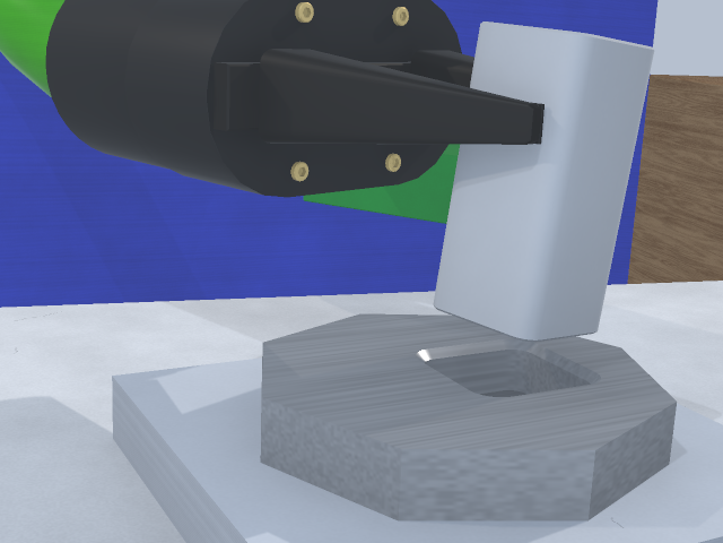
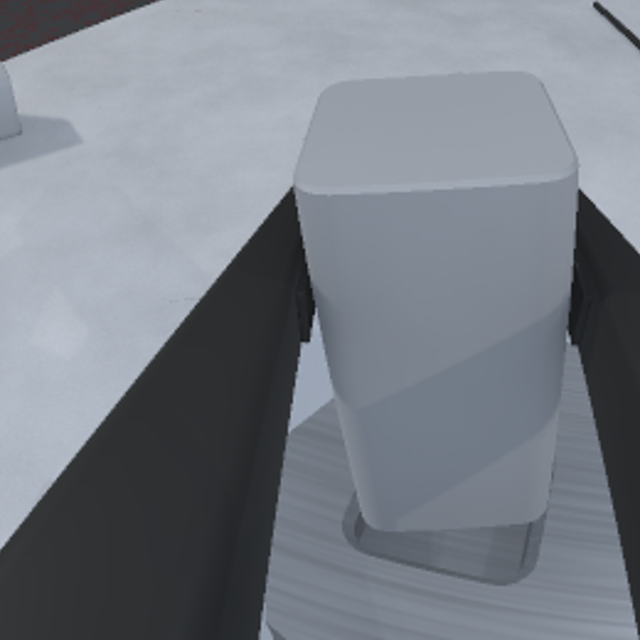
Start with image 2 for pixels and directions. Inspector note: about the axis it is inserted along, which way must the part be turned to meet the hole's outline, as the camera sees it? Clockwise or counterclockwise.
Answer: clockwise
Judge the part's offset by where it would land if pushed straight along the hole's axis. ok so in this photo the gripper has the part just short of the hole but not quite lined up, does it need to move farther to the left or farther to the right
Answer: farther to the right
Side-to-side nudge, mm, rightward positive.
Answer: 1.2 mm
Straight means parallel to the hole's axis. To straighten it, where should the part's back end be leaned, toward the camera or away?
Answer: It should be leaned toward the camera.
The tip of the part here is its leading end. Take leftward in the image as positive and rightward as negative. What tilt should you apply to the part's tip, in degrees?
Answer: 6°
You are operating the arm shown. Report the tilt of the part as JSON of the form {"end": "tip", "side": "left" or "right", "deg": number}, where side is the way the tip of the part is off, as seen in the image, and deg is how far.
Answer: {"end": "tip", "side": "right", "deg": 6}
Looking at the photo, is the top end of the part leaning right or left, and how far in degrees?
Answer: Left, 6°
